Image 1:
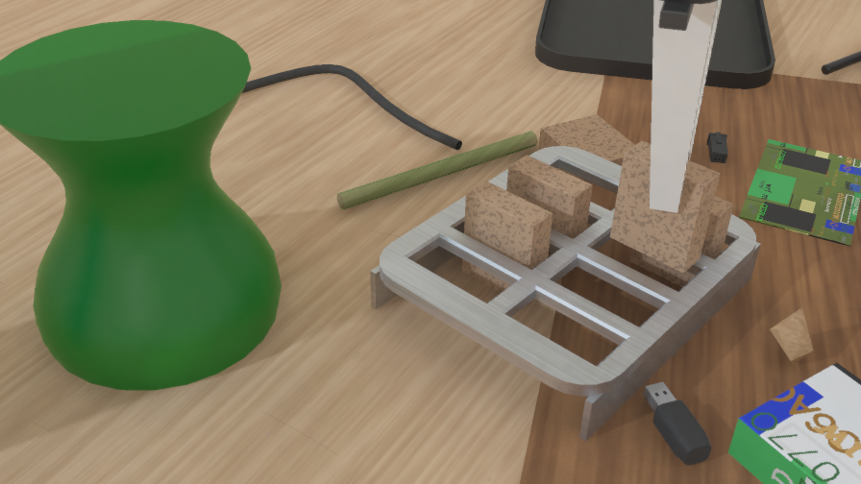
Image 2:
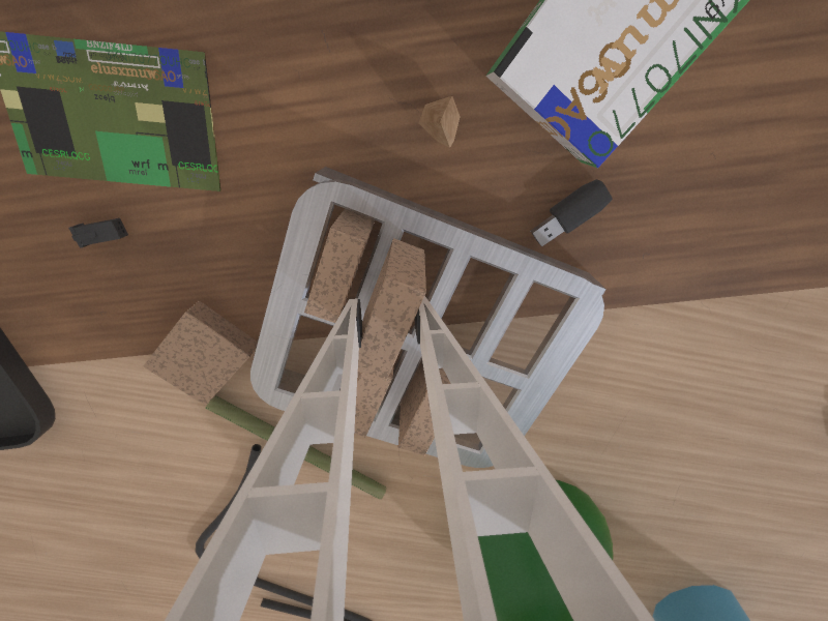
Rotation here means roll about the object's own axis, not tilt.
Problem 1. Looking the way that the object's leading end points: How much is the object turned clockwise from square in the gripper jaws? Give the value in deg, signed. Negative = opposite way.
+22.6
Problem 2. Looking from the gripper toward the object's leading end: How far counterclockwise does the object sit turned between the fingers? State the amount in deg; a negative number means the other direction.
-22.6
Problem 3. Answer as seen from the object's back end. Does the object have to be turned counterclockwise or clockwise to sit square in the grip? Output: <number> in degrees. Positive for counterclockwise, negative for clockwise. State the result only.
+22.6
